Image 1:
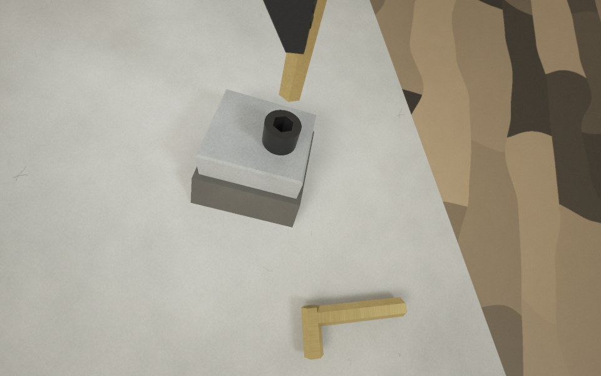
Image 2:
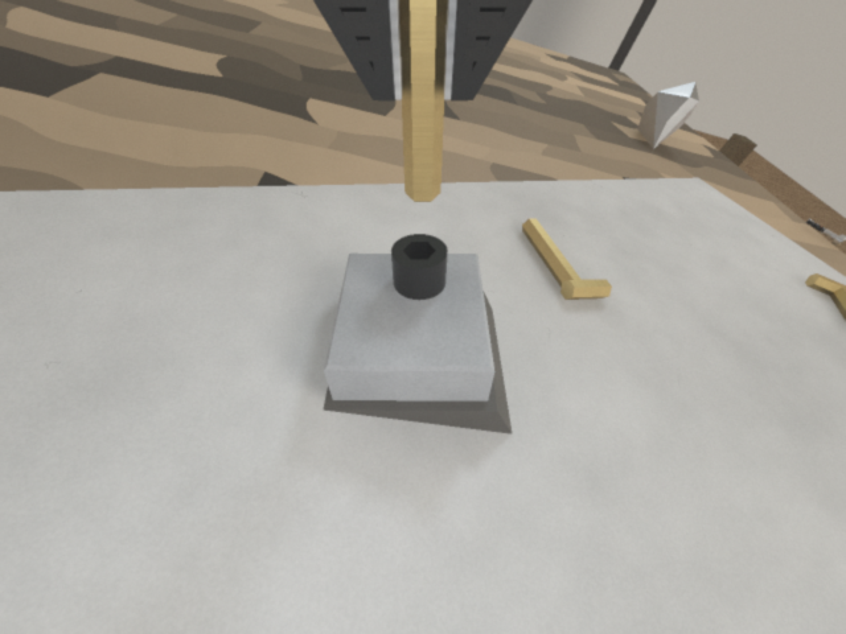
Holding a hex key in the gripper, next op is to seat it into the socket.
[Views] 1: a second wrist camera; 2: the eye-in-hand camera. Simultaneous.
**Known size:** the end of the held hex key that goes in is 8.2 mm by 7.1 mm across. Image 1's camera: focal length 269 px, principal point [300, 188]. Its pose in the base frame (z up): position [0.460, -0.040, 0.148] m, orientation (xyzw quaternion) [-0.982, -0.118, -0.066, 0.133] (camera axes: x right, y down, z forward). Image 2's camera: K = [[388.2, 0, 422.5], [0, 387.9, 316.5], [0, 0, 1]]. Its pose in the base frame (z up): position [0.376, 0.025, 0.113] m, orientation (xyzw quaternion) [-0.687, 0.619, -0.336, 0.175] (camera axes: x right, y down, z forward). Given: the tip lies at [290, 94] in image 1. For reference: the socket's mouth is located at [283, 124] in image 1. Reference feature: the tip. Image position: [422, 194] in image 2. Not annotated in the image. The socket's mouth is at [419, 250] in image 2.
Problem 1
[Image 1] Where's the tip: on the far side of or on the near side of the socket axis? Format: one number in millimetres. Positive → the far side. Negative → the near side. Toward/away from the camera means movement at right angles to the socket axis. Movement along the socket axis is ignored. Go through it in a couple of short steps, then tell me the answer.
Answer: Image 1: tip at [290, 94], socket at [283, 124]
Image 2: tip at [422, 194], socket at [419, 250]
Let g be the gap along the axis, d the offset away from image 1's camera, and s the offset to the right in image 1
s ≈ 0.0 mm
In image 1 it looks 10.0 mm out along the axis: 0.67 g + 0.74 d = 10.0
In image 2 it looks 0.9 mm across the axis (right is positive): -1.0 d - 0.02 s = 0.9
Solving: g = 15.9 mm, d = -0.9 mm
=> -0.9
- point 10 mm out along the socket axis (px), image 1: [287, 105]
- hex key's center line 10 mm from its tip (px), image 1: [295, 69]
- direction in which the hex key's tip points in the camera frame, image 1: [-0.21, 0.47, 0.86]
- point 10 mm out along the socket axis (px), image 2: [419, 216]
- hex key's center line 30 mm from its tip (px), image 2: [423, 36]
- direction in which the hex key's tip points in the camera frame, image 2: [0.00, 0.68, 0.73]
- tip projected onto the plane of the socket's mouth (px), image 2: [422, 250]
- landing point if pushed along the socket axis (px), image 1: [282, 125]
